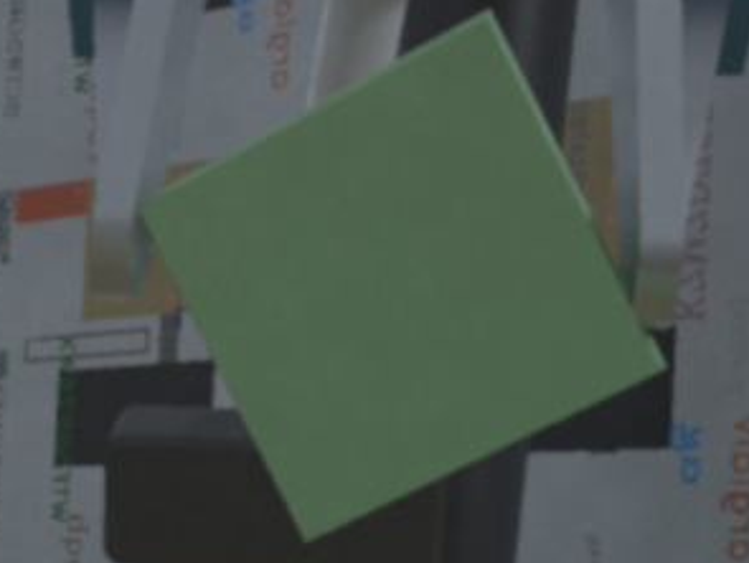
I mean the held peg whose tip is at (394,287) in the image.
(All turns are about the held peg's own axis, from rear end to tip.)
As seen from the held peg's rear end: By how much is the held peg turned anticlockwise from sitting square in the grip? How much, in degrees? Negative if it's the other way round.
-31
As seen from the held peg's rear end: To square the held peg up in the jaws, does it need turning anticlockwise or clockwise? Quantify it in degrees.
31° anticlockwise
